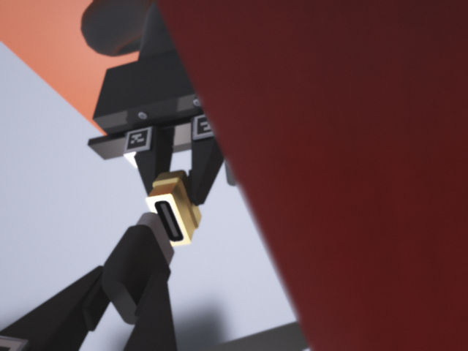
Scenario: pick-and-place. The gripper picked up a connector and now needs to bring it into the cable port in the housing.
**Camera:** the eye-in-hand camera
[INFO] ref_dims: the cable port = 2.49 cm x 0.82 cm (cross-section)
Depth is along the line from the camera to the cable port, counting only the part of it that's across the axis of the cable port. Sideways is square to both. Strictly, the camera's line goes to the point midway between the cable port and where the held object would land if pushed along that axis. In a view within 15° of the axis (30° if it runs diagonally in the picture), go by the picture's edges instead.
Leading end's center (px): (158, 234)
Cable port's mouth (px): (169, 221)
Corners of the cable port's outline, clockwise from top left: (151, 201), (168, 198), (185, 240), (170, 242)
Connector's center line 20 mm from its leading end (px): (141, 269)
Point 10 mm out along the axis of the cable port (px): (162, 235)
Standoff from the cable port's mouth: 13.6 mm
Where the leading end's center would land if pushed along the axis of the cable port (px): (168, 216)
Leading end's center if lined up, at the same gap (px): (160, 240)
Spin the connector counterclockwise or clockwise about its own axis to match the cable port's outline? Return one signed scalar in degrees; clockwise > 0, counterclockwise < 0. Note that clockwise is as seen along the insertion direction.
0
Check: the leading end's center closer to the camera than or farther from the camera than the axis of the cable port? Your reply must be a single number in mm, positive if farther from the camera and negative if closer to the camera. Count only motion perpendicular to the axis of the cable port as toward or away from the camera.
-2.7
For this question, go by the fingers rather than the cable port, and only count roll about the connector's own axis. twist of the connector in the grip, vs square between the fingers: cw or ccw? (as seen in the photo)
ccw
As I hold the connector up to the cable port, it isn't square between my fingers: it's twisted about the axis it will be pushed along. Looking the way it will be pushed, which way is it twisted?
Counterclockwise
